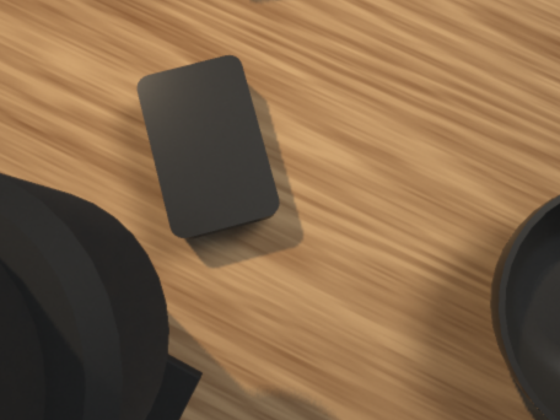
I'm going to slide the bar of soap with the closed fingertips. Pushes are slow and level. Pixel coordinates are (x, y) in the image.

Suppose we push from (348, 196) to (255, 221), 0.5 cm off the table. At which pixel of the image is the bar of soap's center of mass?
(209, 149)

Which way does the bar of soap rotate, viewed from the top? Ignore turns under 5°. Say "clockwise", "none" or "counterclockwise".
clockwise
